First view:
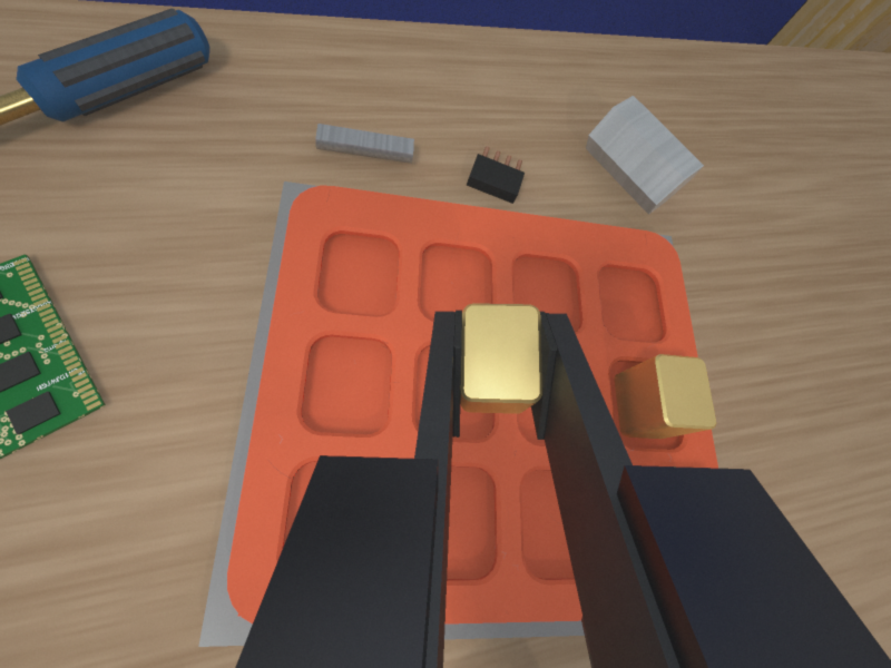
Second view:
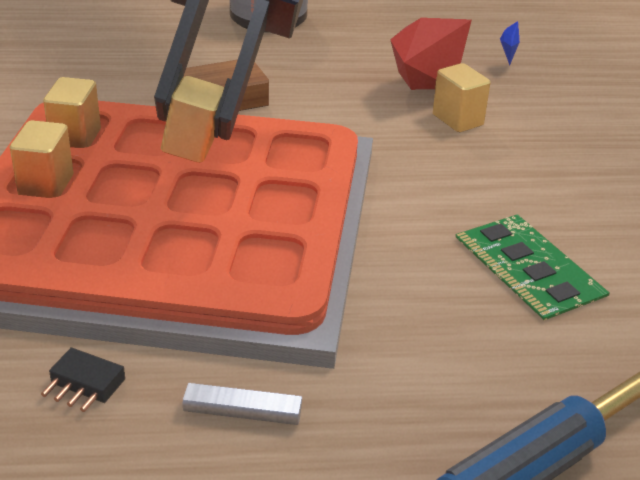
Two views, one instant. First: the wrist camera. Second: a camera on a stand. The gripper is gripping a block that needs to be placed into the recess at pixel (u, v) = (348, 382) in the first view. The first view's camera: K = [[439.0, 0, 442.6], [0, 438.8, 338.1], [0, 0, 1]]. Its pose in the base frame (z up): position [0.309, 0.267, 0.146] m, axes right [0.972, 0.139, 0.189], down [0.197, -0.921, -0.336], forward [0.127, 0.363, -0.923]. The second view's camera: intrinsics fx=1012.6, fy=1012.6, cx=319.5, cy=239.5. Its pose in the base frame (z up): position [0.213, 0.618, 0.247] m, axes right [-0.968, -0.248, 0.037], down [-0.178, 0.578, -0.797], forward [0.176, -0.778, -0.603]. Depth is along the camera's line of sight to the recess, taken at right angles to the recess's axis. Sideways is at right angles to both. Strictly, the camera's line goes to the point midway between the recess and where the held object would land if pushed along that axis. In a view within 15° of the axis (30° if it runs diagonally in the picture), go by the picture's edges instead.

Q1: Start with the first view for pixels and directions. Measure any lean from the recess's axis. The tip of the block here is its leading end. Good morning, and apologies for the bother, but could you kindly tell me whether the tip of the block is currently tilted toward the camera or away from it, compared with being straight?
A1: Away

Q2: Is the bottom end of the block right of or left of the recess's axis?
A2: right

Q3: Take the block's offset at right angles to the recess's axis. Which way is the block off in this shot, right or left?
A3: It's off to the right.

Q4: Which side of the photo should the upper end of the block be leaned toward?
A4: The right.

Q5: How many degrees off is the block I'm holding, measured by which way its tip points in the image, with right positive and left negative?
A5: 9°
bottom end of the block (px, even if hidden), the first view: (493, 371)
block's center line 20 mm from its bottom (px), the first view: (500, 355)
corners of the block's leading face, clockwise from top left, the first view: (464, 334), (522, 335), (523, 411), (463, 409)
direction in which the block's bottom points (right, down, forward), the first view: [0.04, 0.26, 0.96]
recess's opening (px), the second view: (283, 199)
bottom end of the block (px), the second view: (187, 145)
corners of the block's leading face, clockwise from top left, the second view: (174, 128), (212, 140), (201, 163), (161, 151)
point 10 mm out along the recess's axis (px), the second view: (284, 178)
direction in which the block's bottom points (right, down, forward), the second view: [-0.27, 0.80, 0.53]
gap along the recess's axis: 20.9 mm
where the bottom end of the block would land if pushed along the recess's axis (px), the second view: (189, 190)
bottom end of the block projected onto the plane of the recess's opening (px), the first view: (473, 389)
